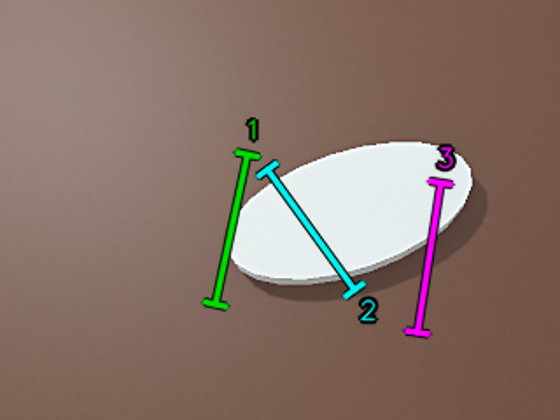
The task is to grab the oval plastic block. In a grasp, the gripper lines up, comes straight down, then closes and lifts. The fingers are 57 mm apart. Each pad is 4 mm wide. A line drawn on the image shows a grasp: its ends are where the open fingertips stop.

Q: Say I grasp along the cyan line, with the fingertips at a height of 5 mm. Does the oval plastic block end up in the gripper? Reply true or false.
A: true
